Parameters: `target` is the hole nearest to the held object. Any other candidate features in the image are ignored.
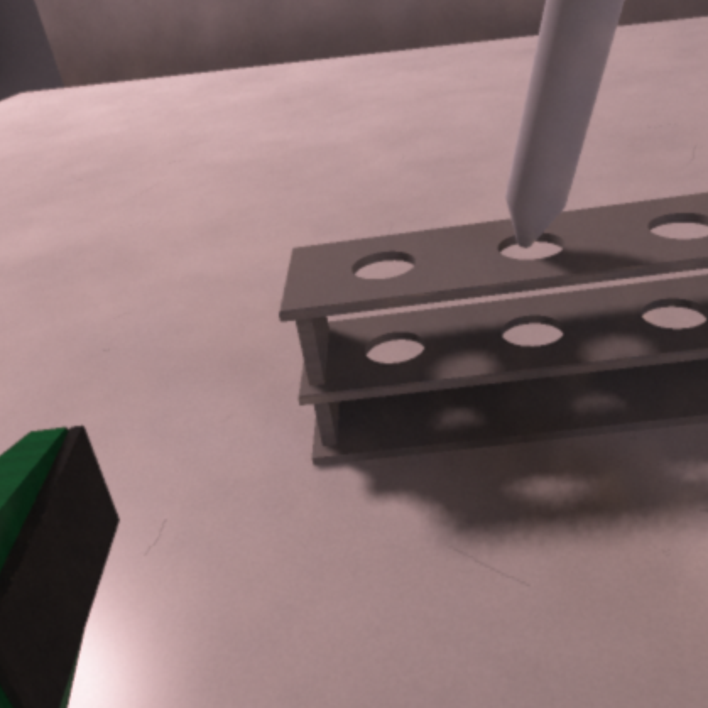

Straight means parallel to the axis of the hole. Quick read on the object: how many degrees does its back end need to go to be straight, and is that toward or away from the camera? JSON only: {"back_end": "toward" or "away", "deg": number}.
{"back_end": "away", "deg": 12}
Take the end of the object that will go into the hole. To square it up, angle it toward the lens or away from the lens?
Toward the lens
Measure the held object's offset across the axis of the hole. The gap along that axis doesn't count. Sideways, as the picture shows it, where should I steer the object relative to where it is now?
Further right
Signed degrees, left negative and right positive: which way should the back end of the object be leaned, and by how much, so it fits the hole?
-12°
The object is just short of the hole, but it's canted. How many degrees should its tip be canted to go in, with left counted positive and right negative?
-12°
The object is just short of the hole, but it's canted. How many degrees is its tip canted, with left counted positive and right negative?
+12°
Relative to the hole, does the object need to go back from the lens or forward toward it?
Back from the lens, 1.6 mm.
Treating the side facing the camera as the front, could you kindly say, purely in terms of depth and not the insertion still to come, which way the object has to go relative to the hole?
Toward the back
